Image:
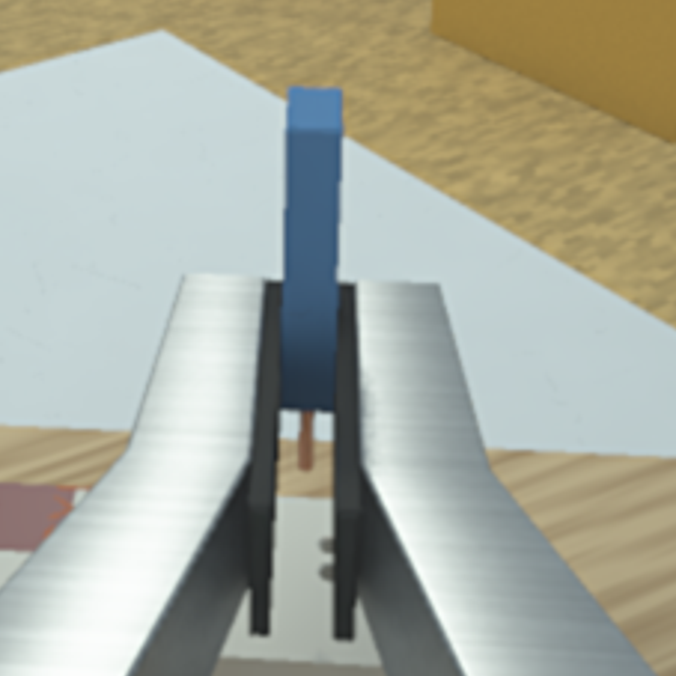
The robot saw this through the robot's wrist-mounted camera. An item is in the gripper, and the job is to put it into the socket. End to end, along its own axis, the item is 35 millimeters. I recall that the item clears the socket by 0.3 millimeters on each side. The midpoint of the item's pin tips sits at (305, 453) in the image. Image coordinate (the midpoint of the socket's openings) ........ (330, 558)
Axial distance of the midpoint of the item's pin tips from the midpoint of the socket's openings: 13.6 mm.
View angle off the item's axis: 50.3°
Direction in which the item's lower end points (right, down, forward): [0.02, 0.91, 0.42]
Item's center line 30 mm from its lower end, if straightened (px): (313, 159)
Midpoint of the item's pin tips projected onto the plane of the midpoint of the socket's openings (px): (303, 568)
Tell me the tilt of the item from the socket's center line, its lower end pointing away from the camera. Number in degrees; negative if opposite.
0.0
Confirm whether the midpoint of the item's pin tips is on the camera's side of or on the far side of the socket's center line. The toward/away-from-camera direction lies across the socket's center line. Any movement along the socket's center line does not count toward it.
Camera's side
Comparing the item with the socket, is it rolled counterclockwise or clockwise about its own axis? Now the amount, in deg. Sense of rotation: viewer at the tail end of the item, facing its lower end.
0.0°
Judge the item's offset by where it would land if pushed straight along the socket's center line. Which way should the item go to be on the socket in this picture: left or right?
right
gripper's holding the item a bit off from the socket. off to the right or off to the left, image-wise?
to the left
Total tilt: 0.0°
